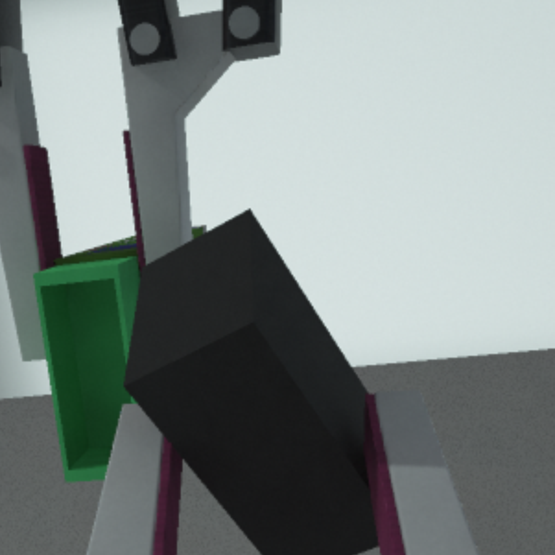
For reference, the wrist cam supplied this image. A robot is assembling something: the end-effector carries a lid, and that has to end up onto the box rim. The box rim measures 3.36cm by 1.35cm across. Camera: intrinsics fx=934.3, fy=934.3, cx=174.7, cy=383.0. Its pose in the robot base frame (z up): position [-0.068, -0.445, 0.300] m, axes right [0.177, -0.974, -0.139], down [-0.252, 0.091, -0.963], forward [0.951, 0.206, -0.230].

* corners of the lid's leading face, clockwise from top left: (142, 266), (249, 207), (375, 403), (276, 447)

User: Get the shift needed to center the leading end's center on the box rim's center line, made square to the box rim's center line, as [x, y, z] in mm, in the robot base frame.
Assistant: [-0.2, 28.5, -4.7]
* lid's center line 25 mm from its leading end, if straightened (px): (244, 375)

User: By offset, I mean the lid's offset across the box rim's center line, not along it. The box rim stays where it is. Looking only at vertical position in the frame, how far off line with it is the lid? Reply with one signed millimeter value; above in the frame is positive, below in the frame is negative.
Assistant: +8.5 mm

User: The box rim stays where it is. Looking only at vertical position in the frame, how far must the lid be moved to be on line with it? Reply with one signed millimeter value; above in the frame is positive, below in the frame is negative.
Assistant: -8.5 mm
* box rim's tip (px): (90, 376)

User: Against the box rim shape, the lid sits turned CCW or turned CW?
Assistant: CCW

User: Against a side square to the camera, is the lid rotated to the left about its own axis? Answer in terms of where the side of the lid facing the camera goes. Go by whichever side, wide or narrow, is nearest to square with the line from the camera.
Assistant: yes
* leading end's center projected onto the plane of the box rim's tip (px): (269, 328)
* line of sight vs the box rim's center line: 20°

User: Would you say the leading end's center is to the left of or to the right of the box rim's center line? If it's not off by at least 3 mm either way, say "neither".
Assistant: right

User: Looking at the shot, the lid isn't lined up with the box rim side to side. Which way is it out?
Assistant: Right
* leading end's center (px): (264, 337)
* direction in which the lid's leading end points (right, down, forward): [0.05, -0.60, 0.80]

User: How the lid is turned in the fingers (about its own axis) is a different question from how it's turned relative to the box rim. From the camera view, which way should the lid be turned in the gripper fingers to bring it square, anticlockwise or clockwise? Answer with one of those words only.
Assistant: clockwise

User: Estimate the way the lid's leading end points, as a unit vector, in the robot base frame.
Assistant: [0.92, 0.06, 0.38]

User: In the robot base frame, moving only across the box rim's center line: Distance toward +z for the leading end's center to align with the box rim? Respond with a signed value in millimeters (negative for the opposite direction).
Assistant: -4.7

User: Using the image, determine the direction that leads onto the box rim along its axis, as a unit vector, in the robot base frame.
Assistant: [1.00, 0.00, -0.03]
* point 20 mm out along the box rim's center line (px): (50, 408)
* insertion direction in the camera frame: [0.18, -0.22, 0.96]

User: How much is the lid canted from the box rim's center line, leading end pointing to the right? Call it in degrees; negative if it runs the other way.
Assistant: -7

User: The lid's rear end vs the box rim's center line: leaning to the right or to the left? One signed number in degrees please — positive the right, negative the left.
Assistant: 7
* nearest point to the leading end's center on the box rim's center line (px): (75, 388)

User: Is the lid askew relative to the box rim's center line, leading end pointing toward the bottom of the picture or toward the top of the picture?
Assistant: up

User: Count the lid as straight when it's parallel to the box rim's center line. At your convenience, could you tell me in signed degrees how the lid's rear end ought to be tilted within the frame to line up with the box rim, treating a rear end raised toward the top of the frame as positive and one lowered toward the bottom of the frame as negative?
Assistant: +24°
